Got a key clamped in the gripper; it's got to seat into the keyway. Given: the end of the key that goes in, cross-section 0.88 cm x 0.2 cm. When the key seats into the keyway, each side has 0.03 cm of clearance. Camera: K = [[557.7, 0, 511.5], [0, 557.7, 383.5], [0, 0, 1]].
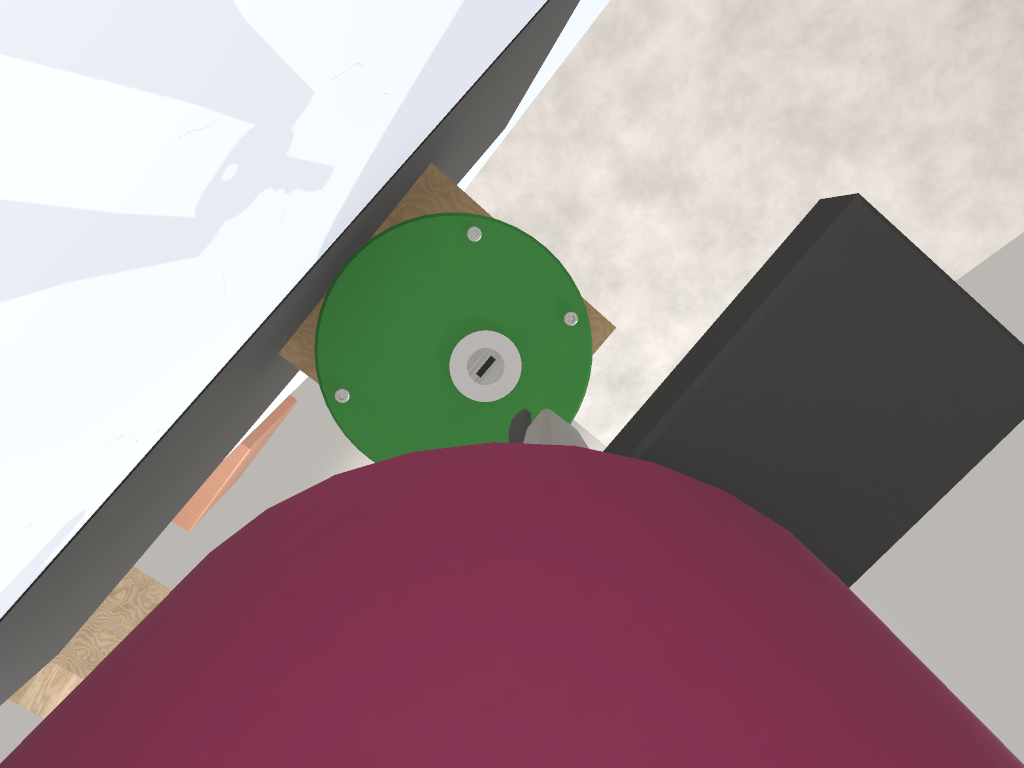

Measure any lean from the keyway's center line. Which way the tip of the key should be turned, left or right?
It should be turned to the left.
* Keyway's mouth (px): [485, 366]
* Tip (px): [517, 419]
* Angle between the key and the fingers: 3°
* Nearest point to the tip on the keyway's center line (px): [505, 410]
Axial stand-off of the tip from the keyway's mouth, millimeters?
Can't tell exactly when looking along the axis: probably 61 to 84 mm. A look from the side would settle it.
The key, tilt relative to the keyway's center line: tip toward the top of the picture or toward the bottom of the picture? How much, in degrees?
Up, 6°
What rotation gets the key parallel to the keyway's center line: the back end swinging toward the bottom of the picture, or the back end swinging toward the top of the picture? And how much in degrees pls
Up, 6°
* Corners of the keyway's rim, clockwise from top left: [490, 355], [495, 359], [480, 377], [475, 373]
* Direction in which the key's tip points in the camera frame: [0.01, -0.29, 0.96]
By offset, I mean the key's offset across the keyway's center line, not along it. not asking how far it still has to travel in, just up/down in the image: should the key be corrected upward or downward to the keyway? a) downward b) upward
b
